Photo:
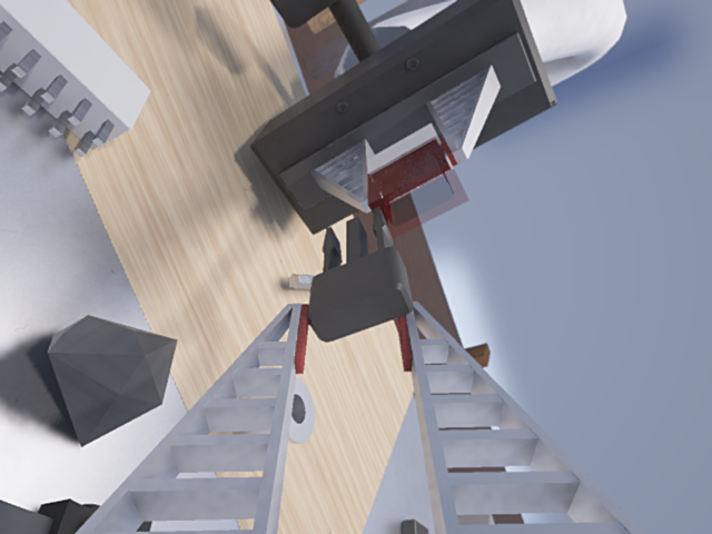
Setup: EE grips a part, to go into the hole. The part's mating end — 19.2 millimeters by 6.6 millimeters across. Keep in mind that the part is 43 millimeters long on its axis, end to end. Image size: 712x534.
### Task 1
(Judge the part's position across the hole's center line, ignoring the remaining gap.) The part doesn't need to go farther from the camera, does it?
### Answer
No, it doesn't.
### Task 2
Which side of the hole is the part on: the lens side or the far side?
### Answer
the far side
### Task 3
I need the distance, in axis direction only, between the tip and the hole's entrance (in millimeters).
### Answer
0.4 mm
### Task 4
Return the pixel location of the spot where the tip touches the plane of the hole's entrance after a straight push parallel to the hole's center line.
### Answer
(356, 226)
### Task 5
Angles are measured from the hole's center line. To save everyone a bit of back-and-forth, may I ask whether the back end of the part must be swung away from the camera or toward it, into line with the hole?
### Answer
Toward
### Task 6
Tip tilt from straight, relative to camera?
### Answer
1.8° toward the camera.
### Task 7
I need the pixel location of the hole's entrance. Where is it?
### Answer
(418, 202)
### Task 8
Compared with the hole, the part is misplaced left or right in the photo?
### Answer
Left
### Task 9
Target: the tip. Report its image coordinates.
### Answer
(356, 226)
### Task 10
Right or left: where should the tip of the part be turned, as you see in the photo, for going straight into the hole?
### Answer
right
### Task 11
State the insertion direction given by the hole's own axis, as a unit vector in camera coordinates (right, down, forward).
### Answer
[0.02, -0.51, 0.86]
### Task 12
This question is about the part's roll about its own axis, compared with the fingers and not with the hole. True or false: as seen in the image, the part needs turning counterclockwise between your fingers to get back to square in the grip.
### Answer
False
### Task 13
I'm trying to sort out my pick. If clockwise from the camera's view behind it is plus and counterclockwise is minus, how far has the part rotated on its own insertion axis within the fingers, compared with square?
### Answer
-23.5°
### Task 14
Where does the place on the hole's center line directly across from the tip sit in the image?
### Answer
(418, 203)
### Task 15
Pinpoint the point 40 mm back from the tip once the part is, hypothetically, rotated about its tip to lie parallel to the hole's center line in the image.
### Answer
(353, 304)
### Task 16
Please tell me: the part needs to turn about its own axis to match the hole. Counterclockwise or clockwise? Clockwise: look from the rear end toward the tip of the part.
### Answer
counterclockwise
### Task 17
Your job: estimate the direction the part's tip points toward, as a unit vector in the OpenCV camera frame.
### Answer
[-0.02, -0.53, 0.85]
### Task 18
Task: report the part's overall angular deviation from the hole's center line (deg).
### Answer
2.6°
